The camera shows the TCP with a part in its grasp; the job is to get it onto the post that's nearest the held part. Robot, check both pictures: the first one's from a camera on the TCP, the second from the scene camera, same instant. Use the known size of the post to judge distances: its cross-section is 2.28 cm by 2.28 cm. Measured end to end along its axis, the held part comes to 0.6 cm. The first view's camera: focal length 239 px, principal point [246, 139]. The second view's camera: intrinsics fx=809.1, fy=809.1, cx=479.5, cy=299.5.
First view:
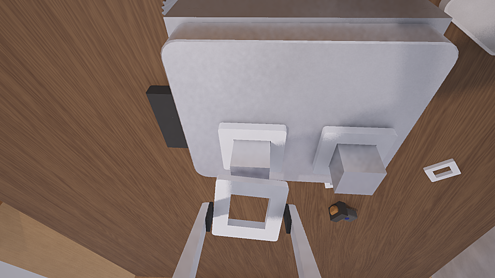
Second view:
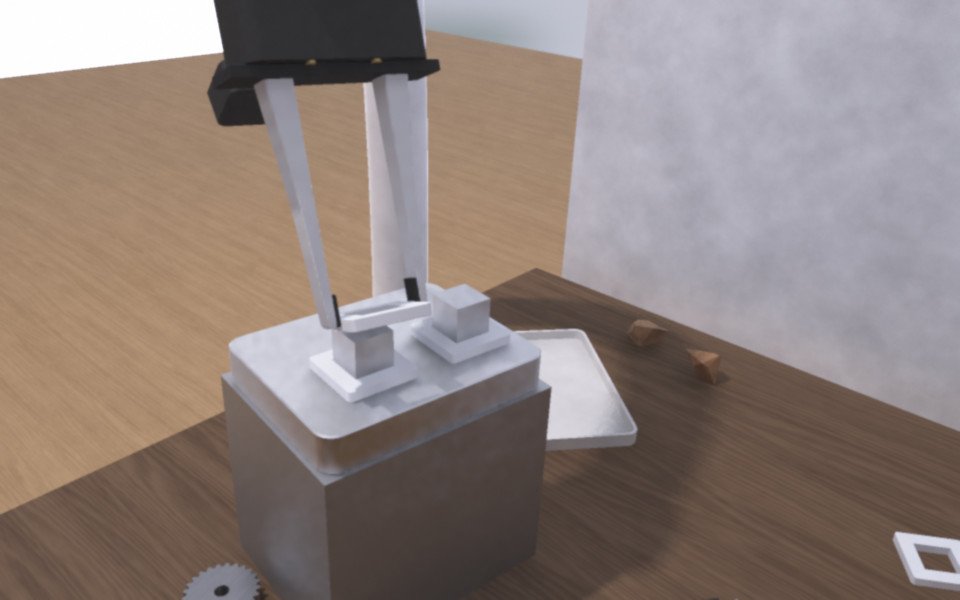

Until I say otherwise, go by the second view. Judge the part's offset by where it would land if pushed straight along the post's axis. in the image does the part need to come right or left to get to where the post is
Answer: left
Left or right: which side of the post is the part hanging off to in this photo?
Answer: right
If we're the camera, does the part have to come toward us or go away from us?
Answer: away from us
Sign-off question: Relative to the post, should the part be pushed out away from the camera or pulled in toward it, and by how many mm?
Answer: Out away from the camera, 12.9 mm
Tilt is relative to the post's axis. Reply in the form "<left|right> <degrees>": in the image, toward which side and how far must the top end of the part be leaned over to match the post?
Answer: right 9
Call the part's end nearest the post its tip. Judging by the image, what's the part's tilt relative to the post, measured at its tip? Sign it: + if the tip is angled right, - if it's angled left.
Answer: 9°
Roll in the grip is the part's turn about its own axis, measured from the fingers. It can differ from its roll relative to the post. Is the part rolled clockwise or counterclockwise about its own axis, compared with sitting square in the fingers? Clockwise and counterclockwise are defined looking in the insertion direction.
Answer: clockwise
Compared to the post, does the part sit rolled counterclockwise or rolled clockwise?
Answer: clockwise
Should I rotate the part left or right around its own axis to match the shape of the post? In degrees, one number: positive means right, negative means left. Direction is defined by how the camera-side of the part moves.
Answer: 7
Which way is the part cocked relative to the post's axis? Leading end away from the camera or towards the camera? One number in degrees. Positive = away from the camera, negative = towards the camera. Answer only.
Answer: -22
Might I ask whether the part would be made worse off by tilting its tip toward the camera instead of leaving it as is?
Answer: Yes
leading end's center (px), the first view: [248, 205]
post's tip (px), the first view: [250, 178]
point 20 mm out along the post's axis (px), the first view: [247, 209]
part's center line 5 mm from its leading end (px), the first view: [248, 211]
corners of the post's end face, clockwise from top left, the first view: [229, 166], [269, 168], [268, 189], [232, 187]
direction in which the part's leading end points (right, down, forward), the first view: [0.02, -0.40, 0.92]
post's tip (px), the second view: [362, 327]
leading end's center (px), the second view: [377, 321]
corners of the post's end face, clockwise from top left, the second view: [331, 324], [369, 313], [393, 330], [354, 343]
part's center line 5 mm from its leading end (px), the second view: [375, 311]
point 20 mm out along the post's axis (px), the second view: [361, 292]
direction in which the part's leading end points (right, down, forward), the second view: [0.16, 0.98, 0.11]
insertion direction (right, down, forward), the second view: [-0.04, 0.89, 0.45]
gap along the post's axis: 10.1 mm
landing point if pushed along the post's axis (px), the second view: [377, 339]
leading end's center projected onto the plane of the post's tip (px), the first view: [249, 191]
